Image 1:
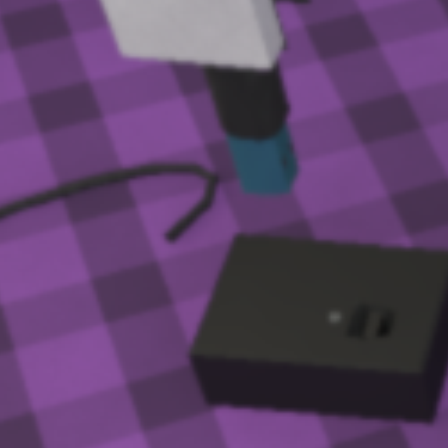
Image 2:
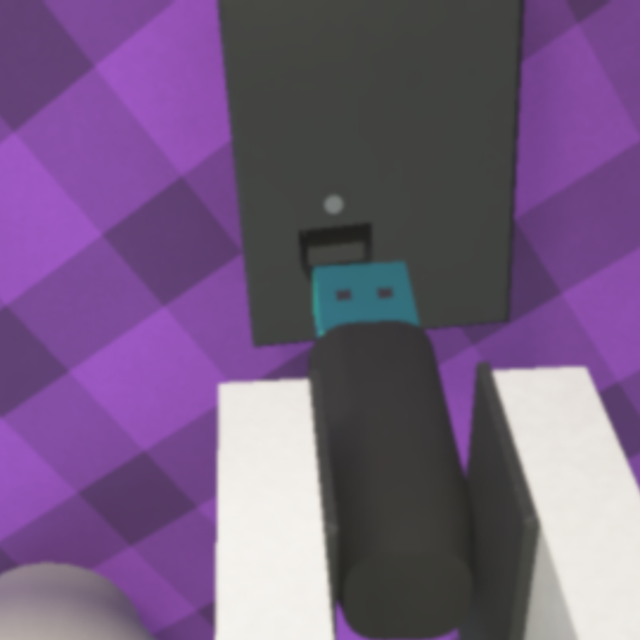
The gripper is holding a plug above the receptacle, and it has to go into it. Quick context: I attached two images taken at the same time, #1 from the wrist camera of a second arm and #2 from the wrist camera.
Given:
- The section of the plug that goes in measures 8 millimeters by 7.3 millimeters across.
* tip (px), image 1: (273, 180)
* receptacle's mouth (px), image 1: (372, 321)
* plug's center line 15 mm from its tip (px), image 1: (251, 104)
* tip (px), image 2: (358, 299)
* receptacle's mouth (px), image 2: (336, 257)
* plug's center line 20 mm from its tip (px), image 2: (378, 423)
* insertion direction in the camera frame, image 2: [0.04, -0.65, 0.76]
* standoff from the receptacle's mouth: 30.1 mm
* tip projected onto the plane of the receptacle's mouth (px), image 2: (336, 164)
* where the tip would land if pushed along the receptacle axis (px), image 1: (310, 314)

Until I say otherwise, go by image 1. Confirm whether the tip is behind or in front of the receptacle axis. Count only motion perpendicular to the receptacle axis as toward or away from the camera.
behind

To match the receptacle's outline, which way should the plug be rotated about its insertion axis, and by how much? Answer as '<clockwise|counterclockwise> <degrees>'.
counterclockwise 3

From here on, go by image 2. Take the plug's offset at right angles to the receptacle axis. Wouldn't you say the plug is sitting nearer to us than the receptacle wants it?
Yes
